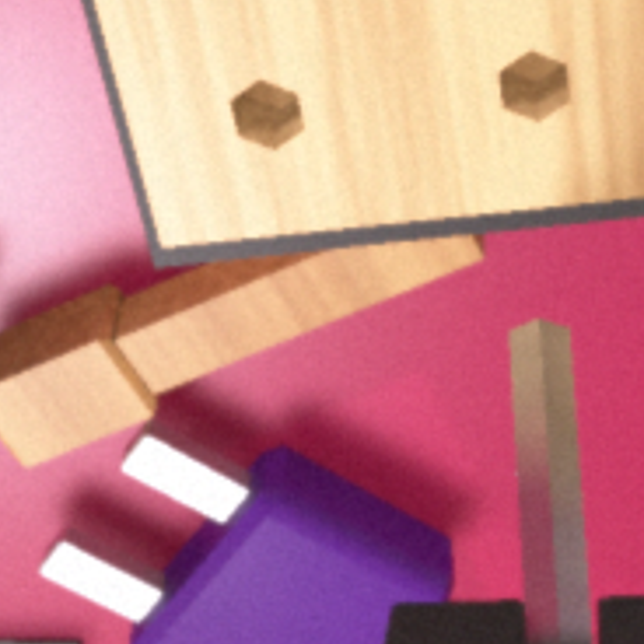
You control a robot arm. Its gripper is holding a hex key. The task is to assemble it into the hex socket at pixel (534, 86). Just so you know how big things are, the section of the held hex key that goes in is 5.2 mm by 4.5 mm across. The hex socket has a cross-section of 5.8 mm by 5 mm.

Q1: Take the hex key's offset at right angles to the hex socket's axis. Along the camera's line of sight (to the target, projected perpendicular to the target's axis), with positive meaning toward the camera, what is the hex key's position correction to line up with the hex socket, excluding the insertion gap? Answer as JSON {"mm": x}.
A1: {"mm": 16.7}
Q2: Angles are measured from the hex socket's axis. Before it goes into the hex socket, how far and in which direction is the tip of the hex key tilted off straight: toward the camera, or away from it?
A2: 16° toward the camera
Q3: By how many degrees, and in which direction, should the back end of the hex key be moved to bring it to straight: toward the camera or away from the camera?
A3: 16°, toward the camera
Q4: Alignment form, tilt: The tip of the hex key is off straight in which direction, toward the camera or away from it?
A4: The tip is off straight by 16° toward the camera.
